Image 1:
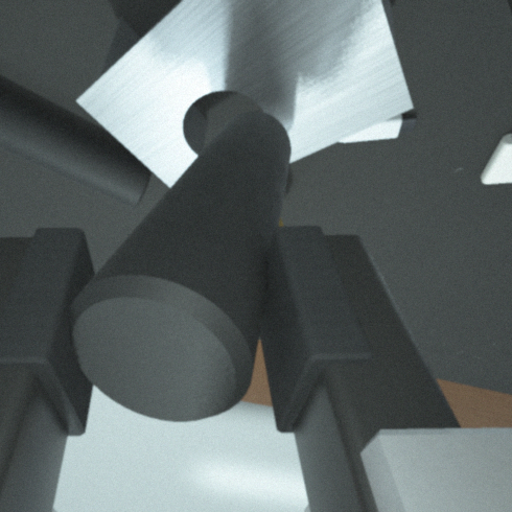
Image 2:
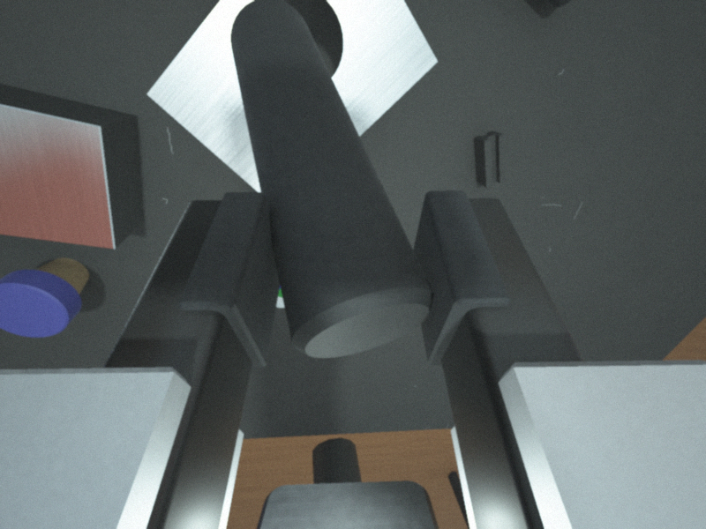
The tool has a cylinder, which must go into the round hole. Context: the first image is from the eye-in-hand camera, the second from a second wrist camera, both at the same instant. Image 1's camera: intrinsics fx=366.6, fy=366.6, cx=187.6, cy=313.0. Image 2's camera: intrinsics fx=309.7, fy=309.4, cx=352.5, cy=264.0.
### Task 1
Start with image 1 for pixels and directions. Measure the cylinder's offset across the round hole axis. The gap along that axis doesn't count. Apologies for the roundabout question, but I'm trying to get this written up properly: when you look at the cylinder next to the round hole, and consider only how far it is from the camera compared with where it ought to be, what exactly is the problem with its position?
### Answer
It's too close to the camera

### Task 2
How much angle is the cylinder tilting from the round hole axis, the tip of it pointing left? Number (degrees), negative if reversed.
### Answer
-7.2

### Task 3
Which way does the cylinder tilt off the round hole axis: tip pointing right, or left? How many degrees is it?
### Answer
Right, 7.2°

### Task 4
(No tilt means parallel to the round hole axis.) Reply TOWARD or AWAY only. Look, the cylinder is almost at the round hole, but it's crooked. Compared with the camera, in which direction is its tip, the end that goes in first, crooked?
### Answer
AWAY

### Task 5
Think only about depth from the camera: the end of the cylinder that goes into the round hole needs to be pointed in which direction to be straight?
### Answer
Toward the camera
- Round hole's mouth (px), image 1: (224, 131)
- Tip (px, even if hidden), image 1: (252, 152)
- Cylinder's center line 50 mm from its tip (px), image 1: (228, 203)
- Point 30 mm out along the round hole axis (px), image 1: (215, 191)
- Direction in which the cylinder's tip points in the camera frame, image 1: [0.26, -0.60, 0.75]
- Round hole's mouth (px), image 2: (301, 42)
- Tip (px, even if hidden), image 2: (271, 44)
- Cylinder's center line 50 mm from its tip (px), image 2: (300, 130)
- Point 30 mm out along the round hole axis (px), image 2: (305, 34)
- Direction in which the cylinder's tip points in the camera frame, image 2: [-0.29, -0.83, 0.48]
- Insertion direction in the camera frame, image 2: [-0.17, -0.52, 0.83]
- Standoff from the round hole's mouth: 11 mm
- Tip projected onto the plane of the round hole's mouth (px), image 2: (273, 46)
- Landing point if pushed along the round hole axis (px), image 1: (254, 131)
